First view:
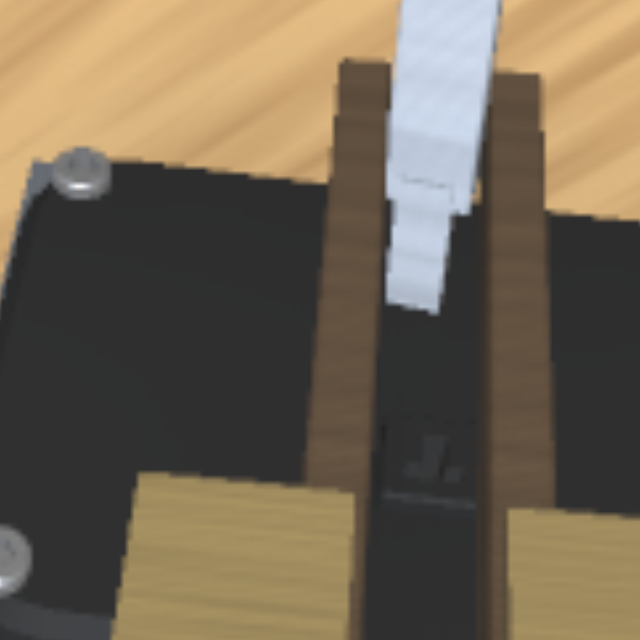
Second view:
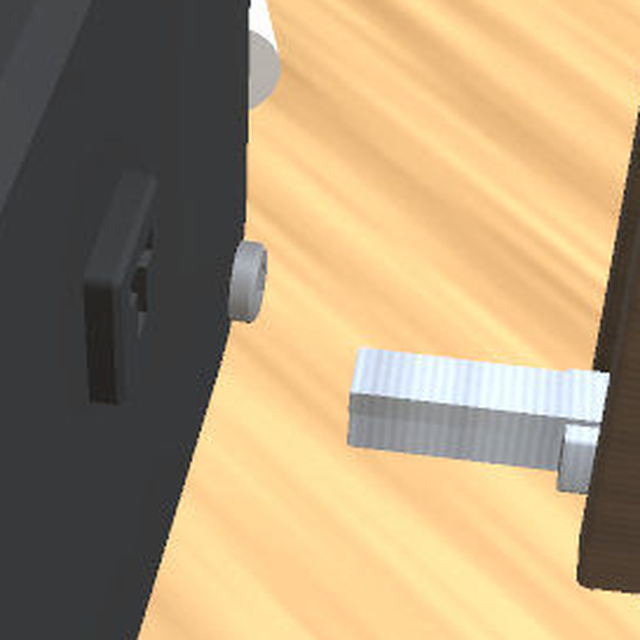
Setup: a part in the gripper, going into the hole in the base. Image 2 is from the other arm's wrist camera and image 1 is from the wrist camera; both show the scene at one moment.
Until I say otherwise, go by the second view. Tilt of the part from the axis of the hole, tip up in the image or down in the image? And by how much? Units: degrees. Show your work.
Tip at [351, 403]
10 mm back along its center line: [516, 423]
If it were straight, that would be at [516, 428]
The difference has a component of 5.3 px up in the image
At about 16.75 px/mm, that's 5.3 / 16.75 = 0.3 mm
Its back end leans asin(0.3 / 10) = 2° that way, so its tip points down in the image
Final answer: 2° down

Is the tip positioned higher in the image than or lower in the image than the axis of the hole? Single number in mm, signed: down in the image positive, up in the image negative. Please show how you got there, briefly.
Tip at [351, 403], hole at [142, 291]
Gap along the axis ≈ 11.8 mm
Pushed straight in, it lands at [158, 374]
Its miss has a component of 79.5 px down in the image
Scale that way ≈ 17.16 px/mm
Offset = 79.5 / 17.16 = 4.6 mm
Final answer: 4.6

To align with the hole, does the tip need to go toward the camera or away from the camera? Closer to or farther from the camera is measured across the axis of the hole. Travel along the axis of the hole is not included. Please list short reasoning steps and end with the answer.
The second view: tip at [351, 403], hole at [142, 291]
The first view: tip at [416, 288], hole at [434, 457]
Let g be the gap along the axis, d the offset away from the second view's camera, and s the offset downward in the second view
s ≈ 4.6 mm
In the second view it looks 13.3 mm out along the axis: 0.98 g + 0.18 d = 13.3
In the first view it looks -5.1 mm across the axis (right is positive): -0.82 d + 0.57 s = -5.1
Solving: g = 11.8 mm, d = 9.4 mm
Final answer: toward

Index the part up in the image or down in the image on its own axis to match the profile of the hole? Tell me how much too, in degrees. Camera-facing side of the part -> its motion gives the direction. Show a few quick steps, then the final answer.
Across its tip, its midline runs from [347, 437] to [354, 369]
Matched to the hole, that would run from [348, 432] to [353, 373]
So it's rolled about 11° up in the image
Final answer: 11° down

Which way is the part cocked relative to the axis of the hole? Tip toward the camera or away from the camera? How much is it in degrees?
2° toward
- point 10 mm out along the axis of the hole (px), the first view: [450, 388]
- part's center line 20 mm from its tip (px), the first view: [436, 129]
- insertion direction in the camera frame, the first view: [-0.07, 0.75, 0.66]
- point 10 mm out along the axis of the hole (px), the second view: [317, 317]
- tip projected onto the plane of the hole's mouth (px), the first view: [400, 370]

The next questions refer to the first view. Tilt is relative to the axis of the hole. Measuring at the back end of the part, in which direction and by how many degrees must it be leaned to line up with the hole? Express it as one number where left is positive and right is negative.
-3°

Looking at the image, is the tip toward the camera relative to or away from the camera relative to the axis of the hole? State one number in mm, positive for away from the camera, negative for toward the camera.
9.3

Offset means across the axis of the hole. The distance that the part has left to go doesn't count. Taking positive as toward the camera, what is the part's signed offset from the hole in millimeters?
-9.3 mm
